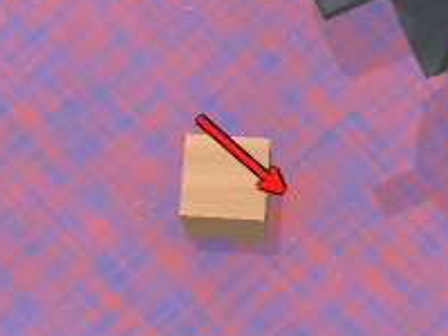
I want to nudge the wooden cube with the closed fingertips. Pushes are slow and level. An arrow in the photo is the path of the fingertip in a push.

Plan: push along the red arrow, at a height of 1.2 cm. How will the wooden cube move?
It slides, and turns clockwise by about 20° (seen from above).
